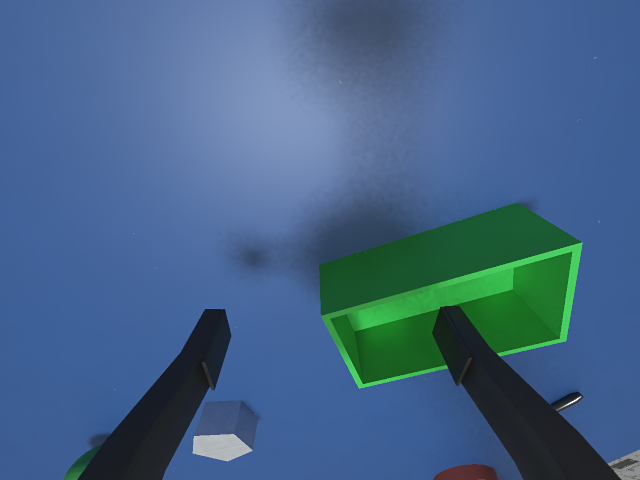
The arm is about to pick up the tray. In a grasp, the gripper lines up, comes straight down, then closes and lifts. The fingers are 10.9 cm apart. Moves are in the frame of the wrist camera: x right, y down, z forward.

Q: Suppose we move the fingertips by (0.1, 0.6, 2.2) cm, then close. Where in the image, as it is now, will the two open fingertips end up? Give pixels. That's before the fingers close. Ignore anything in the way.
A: (242, 321) and (421, 319)

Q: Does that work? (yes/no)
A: yes

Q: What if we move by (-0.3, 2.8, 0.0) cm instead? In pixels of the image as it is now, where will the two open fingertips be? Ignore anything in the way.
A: (223, 377) and (430, 373)

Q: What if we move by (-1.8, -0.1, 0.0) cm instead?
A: (193, 320) and (401, 317)

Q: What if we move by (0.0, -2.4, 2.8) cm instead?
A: (243, 270) and (416, 268)

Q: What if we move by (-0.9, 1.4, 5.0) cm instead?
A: (239, 320) and (393, 318)
